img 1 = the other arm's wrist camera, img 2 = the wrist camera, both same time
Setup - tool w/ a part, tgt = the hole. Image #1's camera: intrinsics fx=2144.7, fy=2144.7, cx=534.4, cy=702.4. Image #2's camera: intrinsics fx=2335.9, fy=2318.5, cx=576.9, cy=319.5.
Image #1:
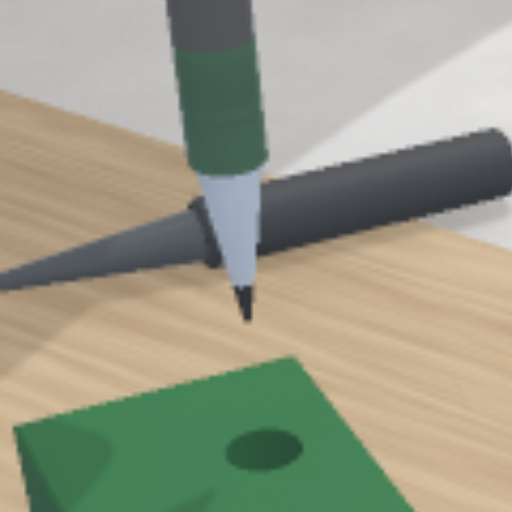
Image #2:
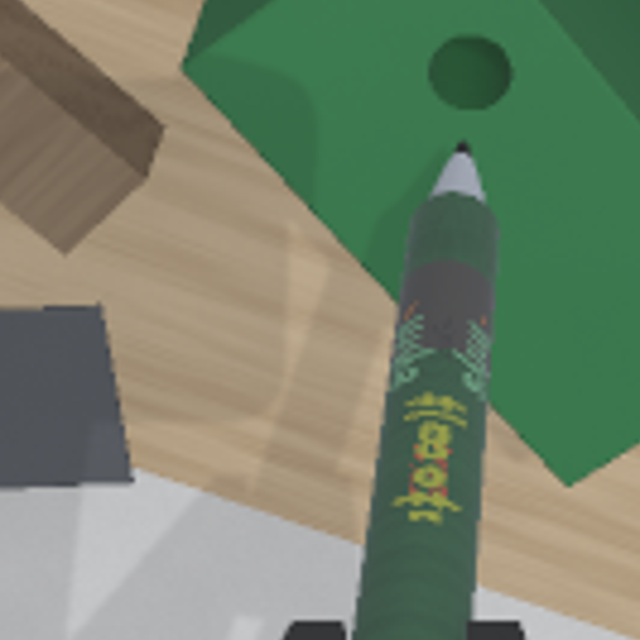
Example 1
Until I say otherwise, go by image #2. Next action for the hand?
It's lined up and straight, so push it straight in.
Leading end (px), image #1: (247, 320)
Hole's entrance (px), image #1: (263, 449)
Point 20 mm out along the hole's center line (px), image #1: (244, 291)
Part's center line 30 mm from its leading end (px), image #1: (214, 51)
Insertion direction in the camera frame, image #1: [0.02, 0.77, 0.64]
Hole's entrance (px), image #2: (470, 73)
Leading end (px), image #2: (463, 143)
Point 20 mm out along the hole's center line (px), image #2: (462, 157)
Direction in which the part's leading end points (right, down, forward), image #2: [0.00, -0.50, 0.87]
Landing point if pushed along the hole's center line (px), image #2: (470, 74)
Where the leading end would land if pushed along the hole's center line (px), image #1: (263, 450)
